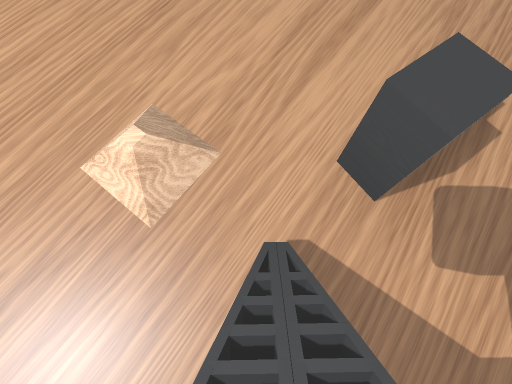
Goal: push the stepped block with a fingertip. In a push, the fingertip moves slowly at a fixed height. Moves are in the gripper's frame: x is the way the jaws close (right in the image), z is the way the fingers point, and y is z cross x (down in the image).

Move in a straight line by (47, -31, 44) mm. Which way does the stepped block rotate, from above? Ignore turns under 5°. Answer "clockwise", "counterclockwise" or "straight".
clockwise
